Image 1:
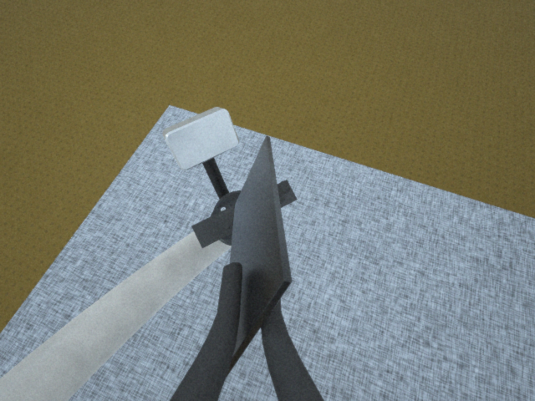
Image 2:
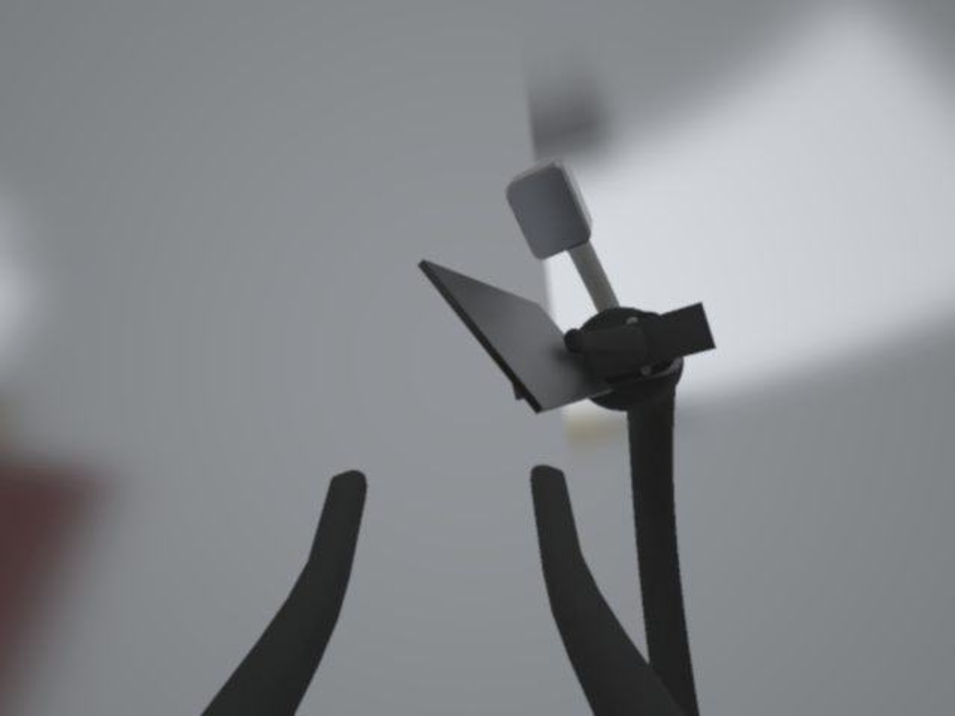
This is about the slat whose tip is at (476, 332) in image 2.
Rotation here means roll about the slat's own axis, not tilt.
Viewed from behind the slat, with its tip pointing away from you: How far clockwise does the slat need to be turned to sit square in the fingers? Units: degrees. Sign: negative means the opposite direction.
-25
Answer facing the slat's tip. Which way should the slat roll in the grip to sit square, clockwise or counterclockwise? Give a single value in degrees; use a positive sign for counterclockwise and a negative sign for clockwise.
-25
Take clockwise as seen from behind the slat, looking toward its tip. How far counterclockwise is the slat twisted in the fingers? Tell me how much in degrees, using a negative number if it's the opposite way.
-25
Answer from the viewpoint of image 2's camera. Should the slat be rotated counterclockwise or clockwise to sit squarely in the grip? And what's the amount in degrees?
clockwise, 25 degrees
